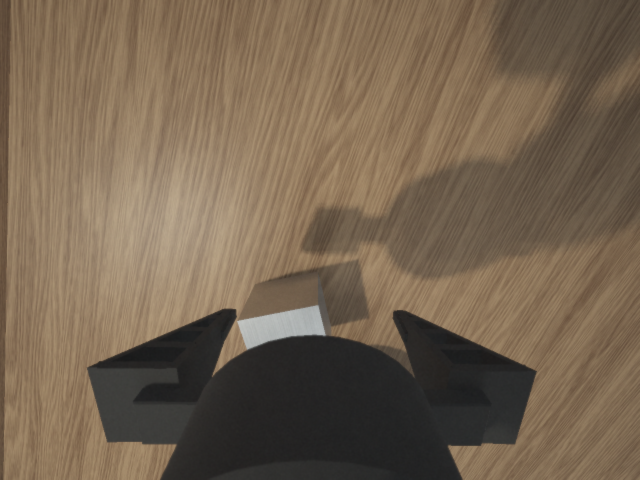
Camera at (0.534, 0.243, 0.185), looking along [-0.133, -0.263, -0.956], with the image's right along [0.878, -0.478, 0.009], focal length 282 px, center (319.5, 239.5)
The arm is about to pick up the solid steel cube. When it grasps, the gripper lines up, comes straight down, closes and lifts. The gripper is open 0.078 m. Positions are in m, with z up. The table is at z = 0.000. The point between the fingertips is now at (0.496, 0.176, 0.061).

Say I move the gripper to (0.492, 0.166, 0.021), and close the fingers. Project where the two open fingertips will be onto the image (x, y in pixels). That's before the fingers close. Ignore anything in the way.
(256, 295) and (377, 296)

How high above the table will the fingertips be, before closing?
0.021 m

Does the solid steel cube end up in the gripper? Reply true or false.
false

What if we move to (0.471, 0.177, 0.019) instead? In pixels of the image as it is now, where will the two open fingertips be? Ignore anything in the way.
(220, 293) and (340, 294)

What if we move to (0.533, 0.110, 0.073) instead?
(364, 396) and (517, 397)
